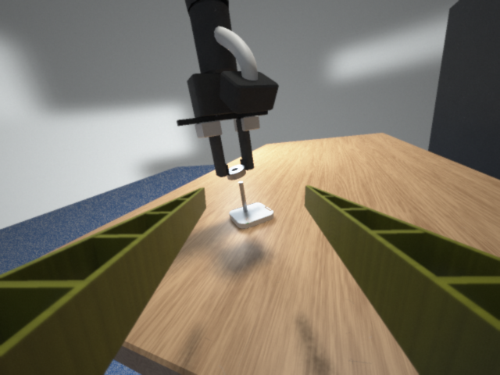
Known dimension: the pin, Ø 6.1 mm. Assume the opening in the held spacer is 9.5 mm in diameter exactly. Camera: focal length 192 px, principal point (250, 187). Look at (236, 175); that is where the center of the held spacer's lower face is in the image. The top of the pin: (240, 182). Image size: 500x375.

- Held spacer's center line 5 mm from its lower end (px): (235, 172)
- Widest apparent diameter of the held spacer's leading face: 20 px
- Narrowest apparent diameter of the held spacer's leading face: 7 px
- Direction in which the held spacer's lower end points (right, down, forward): [0.29, 0.84, 0.45]
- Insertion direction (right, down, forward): [0.14, 0.94, 0.31]
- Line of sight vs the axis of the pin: 74 degrees
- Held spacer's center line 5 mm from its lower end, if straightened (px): (236, 171)
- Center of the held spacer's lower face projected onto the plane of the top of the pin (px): (238, 182)
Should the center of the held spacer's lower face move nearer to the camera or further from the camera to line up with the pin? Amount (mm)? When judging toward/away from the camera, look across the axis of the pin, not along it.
Unclear from this view: probably between 11.0 mm nearer and 10.0 mm further. I'd look again from closer, or from another side.
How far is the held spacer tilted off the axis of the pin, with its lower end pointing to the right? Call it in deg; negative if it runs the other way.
+10
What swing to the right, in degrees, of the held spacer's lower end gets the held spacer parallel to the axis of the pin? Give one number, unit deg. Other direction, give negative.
-10
